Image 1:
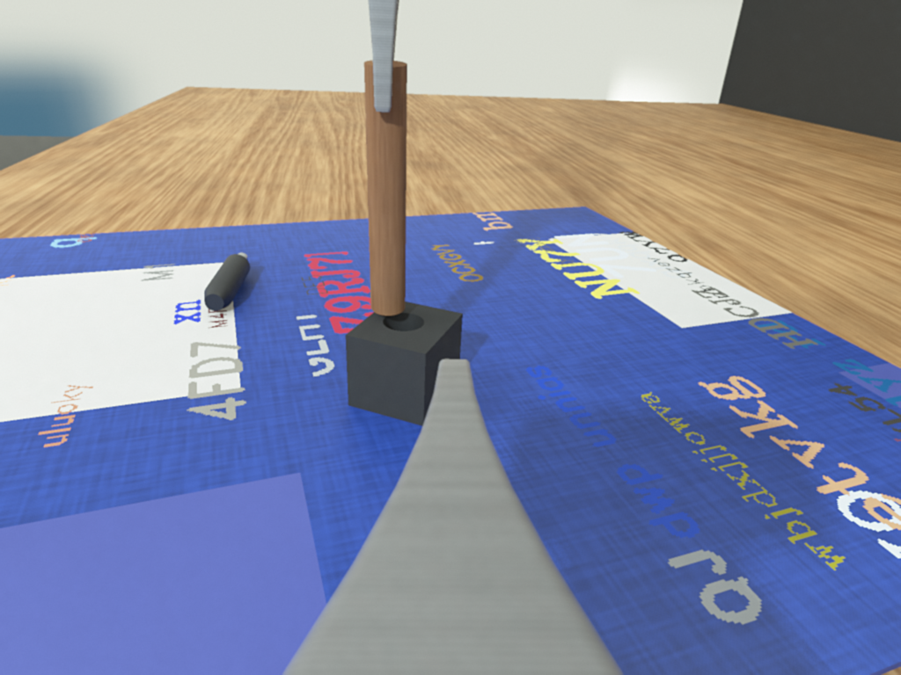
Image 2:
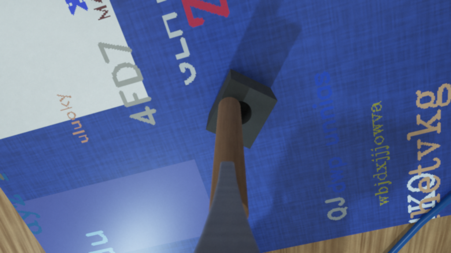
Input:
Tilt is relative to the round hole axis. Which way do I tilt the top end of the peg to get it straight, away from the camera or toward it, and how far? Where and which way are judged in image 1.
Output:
Away from the camera, 6 degrees

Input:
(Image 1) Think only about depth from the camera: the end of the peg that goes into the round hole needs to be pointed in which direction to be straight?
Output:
Toward the camera

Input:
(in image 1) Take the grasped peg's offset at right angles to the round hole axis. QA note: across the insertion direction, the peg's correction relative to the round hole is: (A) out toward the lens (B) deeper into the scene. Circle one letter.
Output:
A

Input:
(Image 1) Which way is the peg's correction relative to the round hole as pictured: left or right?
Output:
Right

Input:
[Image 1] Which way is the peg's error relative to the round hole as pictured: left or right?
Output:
Left
